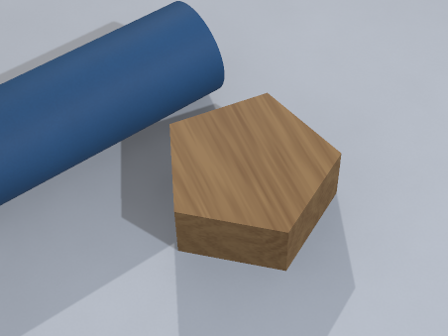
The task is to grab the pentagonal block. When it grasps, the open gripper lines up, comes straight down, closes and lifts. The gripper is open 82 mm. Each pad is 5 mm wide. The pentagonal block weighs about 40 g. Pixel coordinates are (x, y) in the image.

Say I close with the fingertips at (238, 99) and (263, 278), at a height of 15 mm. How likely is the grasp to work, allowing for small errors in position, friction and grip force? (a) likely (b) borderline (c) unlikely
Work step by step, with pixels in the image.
Way in: clear.
The fingers overlap it by 10 mm from their tips.
Width at the pads: 59 mm
Once gripped, the pads press on it about 20° from head-on.
Weight: about 40 g
Center of mass: (248, 180), 0 mm horizontally from the middle of where it's gripped
The pads can hold that.
Answer: a
